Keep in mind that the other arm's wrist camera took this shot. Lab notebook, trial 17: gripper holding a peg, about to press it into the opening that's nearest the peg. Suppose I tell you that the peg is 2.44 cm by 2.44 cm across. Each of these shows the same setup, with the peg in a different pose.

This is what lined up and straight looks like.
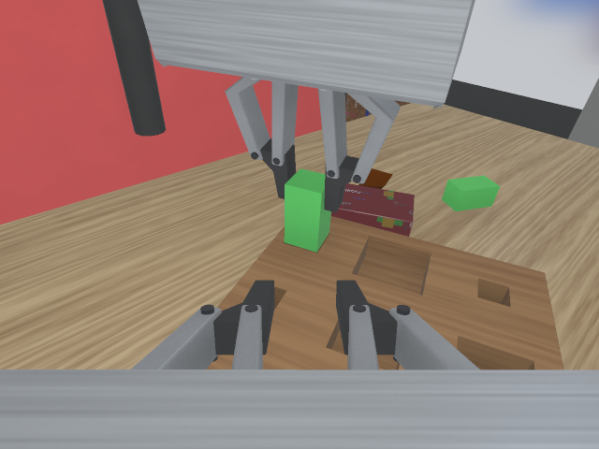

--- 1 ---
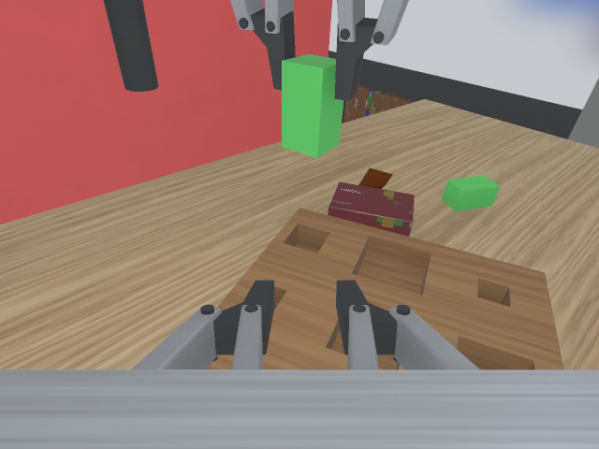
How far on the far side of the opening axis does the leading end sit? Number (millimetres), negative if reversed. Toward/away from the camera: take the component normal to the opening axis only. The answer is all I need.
-2

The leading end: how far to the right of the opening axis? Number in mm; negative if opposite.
-1

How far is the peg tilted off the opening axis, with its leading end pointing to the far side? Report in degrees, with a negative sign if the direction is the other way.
0
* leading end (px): (310, 145)
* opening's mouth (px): (307, 237)

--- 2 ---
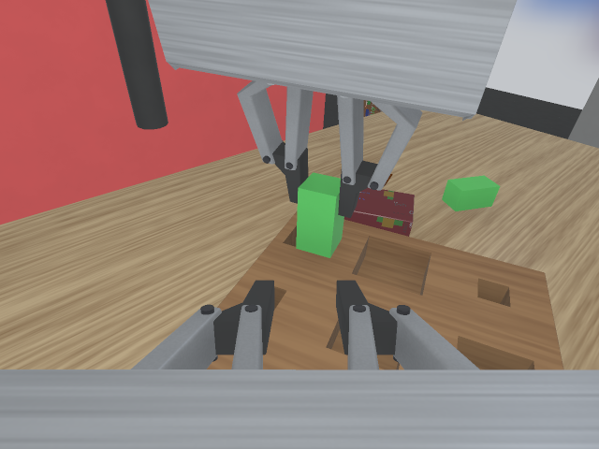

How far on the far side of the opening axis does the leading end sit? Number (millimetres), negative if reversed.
-7

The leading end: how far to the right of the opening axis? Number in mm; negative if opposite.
9

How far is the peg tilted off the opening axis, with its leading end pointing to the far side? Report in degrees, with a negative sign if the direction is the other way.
-2
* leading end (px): (319, 243)
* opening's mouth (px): (307, 237)

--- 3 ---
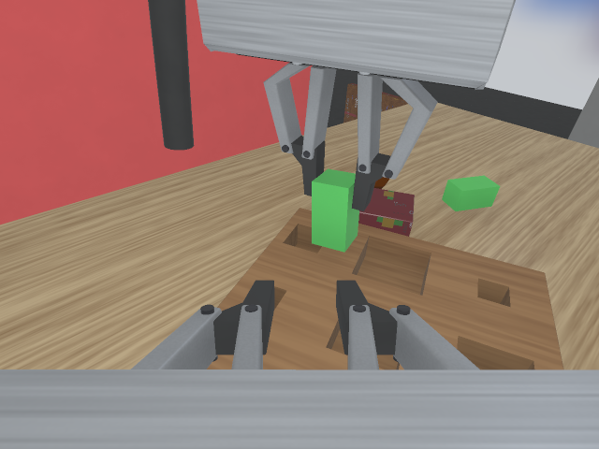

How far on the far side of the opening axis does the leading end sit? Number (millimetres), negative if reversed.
-2

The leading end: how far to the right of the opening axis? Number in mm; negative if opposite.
20

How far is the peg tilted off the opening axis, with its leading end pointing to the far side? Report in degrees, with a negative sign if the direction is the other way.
-6
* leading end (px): (335, 239)
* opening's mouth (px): (307, 237)

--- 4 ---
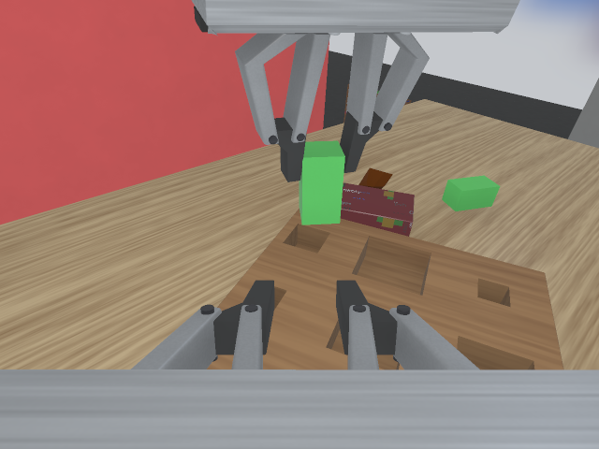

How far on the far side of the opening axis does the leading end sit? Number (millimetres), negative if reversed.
-2

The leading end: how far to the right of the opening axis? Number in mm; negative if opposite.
7

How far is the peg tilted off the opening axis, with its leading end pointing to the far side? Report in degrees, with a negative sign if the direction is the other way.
-1
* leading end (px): (318, 214)
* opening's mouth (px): (307, 237)

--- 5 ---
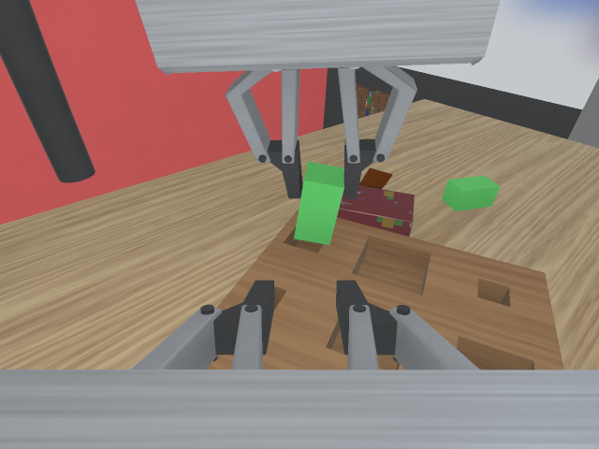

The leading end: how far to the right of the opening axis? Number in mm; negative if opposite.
4

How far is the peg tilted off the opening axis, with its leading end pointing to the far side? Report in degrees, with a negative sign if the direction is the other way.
2
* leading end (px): (313, 230)
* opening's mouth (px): (307, 237)

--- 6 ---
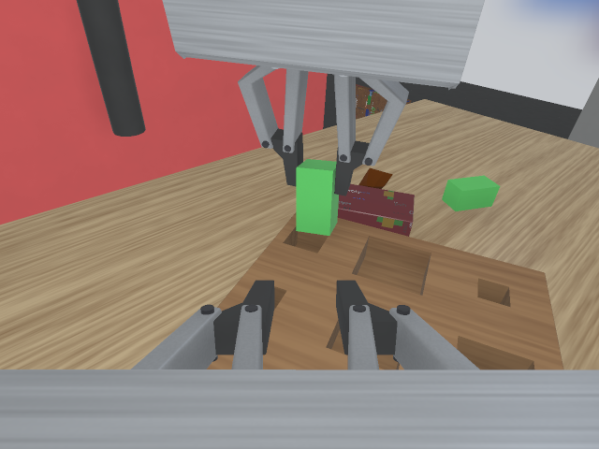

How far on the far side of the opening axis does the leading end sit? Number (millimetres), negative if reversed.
10

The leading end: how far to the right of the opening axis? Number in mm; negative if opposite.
7

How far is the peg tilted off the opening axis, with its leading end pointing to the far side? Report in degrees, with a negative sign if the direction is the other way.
-11
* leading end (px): (317, 226)
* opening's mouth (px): (307, 237)

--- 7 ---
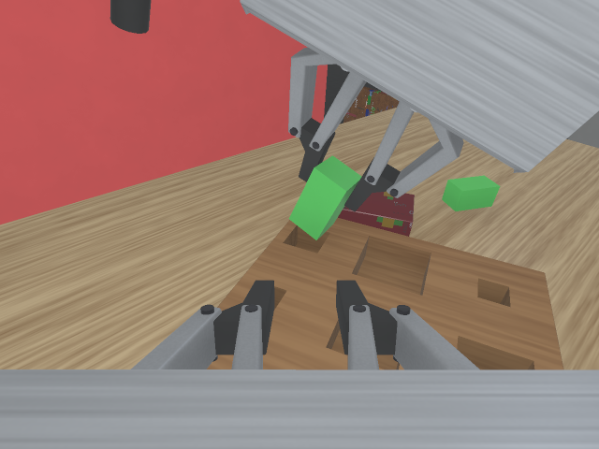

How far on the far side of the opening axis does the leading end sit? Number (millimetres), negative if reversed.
6

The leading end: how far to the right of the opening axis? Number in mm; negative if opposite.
2

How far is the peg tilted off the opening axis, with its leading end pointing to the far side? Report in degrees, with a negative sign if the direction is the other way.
8
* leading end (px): (311, 221)
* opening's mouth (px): (307, 237)
